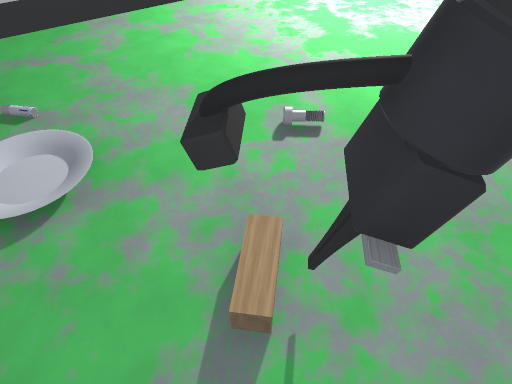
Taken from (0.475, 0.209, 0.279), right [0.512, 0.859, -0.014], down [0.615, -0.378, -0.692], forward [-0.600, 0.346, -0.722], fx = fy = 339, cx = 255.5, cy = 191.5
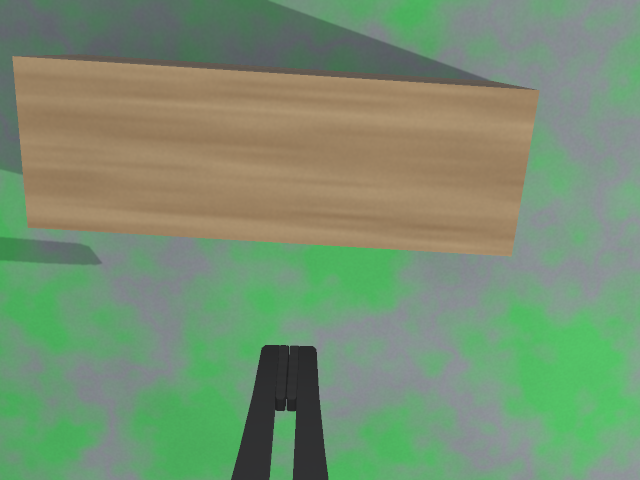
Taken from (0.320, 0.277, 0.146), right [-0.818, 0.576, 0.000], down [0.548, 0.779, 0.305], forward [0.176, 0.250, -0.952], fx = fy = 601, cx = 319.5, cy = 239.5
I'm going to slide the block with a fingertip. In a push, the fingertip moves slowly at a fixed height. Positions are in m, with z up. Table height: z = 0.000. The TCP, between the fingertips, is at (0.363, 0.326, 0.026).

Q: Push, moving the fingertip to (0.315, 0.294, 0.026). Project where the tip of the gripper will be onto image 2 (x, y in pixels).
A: (391, 107)

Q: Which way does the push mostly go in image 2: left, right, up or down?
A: up

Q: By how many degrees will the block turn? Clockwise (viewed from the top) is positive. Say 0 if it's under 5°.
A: -30

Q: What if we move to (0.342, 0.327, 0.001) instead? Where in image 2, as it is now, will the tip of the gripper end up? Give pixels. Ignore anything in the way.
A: (362, 264)
